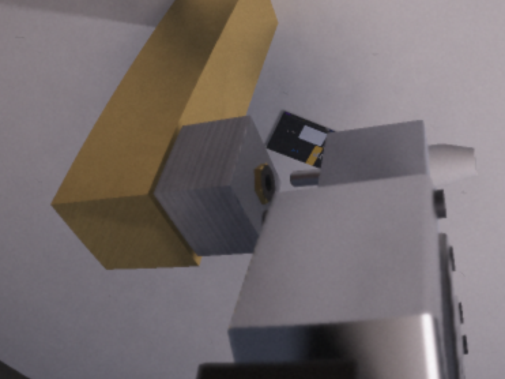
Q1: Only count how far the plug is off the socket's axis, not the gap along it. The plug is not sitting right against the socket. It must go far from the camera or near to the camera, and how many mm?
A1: Far from the camera, by 4 mm.

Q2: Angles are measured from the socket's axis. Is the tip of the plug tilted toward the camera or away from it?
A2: away
